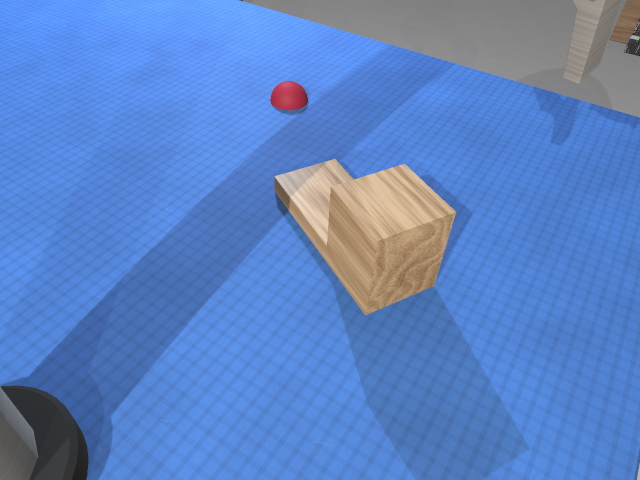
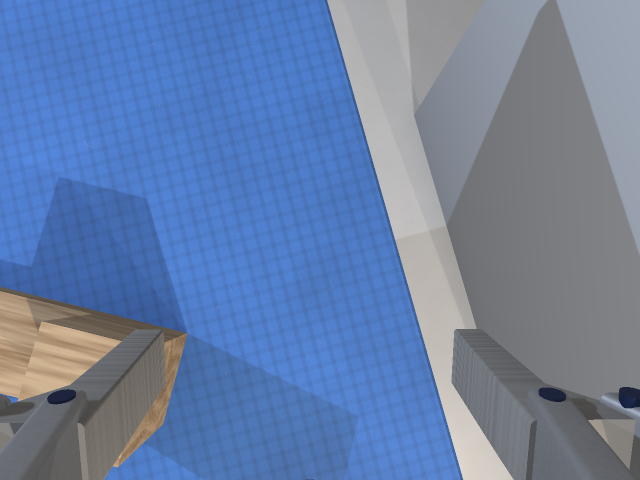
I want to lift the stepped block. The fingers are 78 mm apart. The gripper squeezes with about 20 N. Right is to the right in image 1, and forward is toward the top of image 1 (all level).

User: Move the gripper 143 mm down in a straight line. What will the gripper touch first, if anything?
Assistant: Nothing
